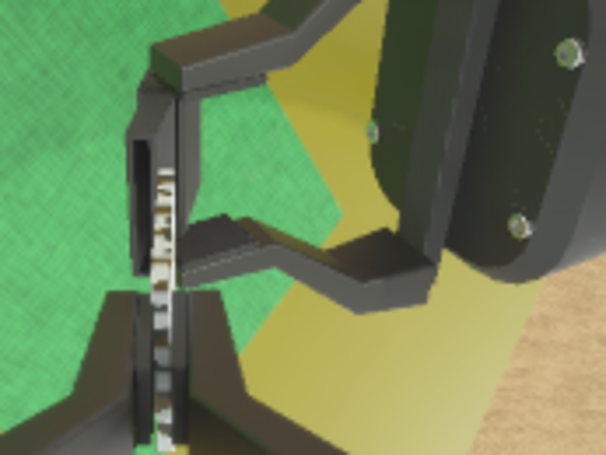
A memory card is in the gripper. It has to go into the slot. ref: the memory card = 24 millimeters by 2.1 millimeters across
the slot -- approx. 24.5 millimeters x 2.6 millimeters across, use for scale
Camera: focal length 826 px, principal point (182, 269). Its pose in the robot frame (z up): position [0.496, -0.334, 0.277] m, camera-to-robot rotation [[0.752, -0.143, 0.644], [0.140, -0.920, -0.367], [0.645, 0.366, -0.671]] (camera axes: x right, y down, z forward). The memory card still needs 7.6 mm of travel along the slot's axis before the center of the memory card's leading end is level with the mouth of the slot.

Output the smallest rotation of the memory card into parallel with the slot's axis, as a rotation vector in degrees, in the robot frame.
[7, -9, 4]

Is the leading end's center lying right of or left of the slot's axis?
right

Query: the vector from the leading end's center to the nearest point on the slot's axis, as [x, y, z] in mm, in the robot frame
[-3.5, -0.1, -4.1]

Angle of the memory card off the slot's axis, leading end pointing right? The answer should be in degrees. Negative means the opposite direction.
-7

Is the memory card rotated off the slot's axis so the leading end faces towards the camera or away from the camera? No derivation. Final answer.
away

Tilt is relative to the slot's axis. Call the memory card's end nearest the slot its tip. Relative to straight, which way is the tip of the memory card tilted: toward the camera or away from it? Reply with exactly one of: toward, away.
away
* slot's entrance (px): (143, 210)
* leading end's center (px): (168, 244)
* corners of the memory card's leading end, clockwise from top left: (159, 168), (174, 168), (176, 312), (162, 312)
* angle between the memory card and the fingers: 0°
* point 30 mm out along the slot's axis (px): (92, 334)
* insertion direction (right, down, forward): [0.18, -0.58, 0.79]
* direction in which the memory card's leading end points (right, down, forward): [0.00, -0.49, 0.87]
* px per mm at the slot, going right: 6.4
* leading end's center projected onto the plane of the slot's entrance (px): (177, 216)
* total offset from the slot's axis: 5.4 mm
